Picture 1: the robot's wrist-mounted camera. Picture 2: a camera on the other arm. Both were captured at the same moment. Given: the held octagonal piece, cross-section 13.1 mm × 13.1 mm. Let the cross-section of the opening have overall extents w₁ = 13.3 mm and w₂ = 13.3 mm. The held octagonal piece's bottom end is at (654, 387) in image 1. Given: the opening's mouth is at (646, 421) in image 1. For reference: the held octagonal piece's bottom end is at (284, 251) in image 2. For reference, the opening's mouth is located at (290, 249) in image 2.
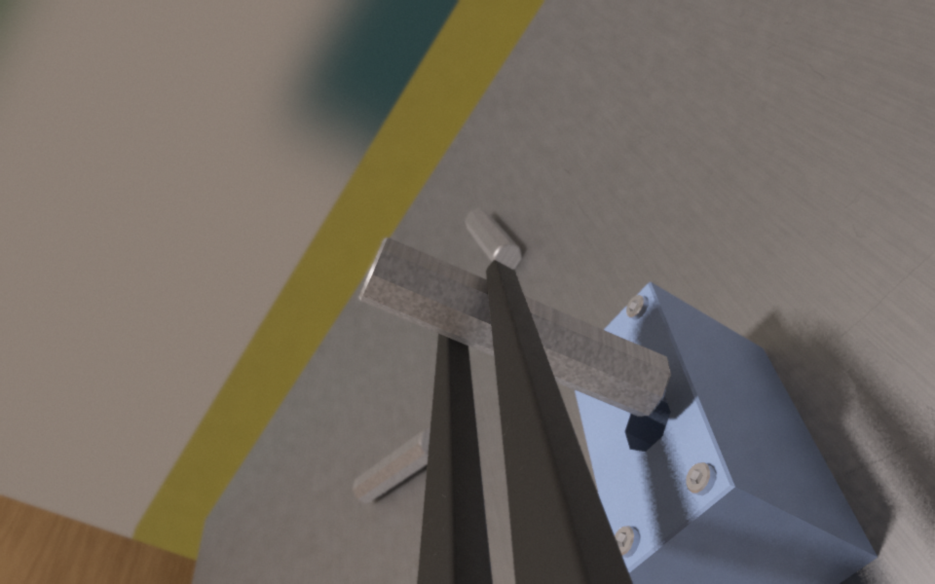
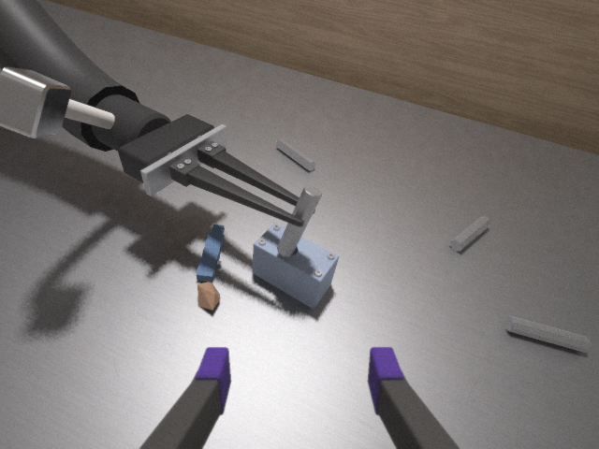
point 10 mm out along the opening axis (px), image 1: (612, 404)
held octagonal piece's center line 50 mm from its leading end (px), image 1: (438, 296)
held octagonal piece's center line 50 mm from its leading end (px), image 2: (306, 205)
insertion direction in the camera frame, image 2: [-0.11, 0.70, 0.70]
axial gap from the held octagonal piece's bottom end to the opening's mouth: 5.6 mm
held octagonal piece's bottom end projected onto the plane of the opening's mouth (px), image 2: (284, 255)
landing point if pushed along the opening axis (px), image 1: (674, 398)

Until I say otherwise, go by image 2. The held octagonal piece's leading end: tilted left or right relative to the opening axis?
left

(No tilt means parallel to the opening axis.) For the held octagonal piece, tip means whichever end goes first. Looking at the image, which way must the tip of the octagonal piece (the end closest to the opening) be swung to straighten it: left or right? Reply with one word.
right

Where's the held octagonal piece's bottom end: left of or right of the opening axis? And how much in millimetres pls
left, 4.3 mm

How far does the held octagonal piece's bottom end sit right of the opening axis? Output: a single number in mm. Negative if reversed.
-4.3

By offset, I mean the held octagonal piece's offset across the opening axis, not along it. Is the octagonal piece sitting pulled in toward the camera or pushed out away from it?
Pulled in toward the camera, 7.5 mm.

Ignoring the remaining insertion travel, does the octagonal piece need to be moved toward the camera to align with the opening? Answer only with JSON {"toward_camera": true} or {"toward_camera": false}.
{"toward_camera": false}

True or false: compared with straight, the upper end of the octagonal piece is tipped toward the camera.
False
